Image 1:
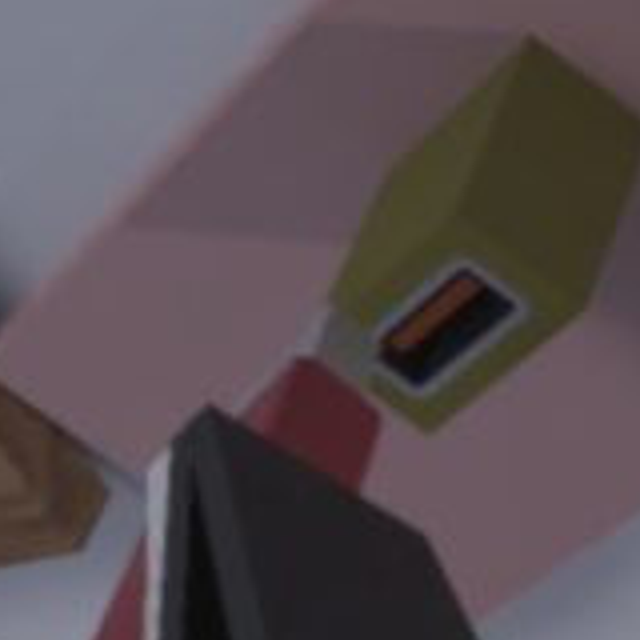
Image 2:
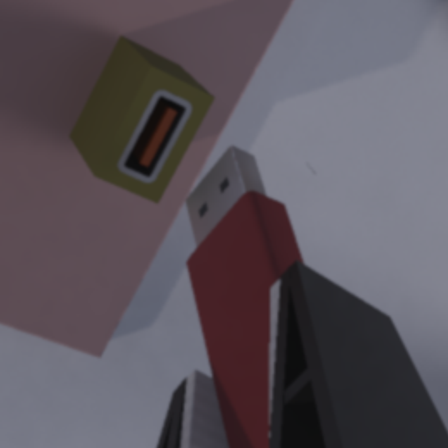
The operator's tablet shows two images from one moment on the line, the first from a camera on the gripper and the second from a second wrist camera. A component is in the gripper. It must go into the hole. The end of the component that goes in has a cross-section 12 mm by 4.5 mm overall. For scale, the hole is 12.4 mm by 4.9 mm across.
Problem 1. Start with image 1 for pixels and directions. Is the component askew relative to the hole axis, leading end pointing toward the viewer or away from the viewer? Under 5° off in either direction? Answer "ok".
away
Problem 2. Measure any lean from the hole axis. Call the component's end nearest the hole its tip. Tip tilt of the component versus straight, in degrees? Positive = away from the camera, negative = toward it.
+20.9°
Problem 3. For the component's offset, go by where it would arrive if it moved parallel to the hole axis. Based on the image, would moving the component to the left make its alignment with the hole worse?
Yes
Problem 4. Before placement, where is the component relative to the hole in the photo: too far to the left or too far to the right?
It's too far to the left.
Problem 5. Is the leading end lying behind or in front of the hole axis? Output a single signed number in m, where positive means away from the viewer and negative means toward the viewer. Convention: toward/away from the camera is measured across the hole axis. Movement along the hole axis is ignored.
-0.002
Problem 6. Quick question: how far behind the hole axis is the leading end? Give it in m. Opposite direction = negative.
-0.002
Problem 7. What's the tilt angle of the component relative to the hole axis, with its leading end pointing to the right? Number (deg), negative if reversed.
-2.0
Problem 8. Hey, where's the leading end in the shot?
[300, 381]
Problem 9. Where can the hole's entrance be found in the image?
[440, 329]
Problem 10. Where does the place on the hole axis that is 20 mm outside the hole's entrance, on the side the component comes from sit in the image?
[353, 535]
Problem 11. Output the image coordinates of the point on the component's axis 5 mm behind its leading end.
[287, 414]
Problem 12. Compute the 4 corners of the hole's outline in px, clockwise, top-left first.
[364, 351], [463, 265], [519, 306], [418, 390]
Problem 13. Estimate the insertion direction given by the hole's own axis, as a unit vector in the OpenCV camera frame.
[0.35, -0.70, 0.63]
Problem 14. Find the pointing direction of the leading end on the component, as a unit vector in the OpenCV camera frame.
[0.21, -0.46, 0.86]
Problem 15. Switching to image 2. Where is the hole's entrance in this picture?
[154, 136]
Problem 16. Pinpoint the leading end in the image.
[219, 177]
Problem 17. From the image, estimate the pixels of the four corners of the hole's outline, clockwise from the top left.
[160, 94], [187, 107], [149, 178], [122, 166]
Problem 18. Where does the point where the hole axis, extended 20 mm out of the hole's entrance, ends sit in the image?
[191, 181]
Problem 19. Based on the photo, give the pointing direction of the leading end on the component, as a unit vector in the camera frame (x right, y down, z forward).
[-0.21, -0.71, 0.67]
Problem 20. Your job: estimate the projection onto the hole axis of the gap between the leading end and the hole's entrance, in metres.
0.011
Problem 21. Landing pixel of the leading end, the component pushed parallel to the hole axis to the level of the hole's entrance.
[197, 153]
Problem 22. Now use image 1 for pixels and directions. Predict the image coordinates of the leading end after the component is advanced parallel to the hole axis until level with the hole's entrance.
[352, 270]
